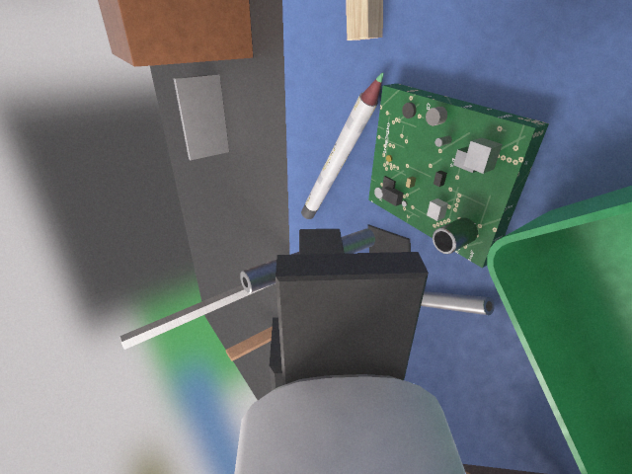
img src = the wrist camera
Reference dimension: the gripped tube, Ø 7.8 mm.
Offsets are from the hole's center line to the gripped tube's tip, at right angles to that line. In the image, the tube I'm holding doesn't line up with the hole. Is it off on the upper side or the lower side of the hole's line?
upper
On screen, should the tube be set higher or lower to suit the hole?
lower
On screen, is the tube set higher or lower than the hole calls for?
higher
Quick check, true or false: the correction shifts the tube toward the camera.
True
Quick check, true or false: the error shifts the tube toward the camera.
False
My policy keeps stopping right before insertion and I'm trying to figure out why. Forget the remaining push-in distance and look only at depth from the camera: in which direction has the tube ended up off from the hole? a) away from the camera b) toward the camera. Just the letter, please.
a
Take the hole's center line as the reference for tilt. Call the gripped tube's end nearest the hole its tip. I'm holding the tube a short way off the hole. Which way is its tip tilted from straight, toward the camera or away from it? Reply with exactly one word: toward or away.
away
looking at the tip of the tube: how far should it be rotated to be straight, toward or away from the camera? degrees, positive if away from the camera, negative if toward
-3°
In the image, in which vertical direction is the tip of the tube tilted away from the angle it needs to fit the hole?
Down
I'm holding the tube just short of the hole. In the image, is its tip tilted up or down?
Down
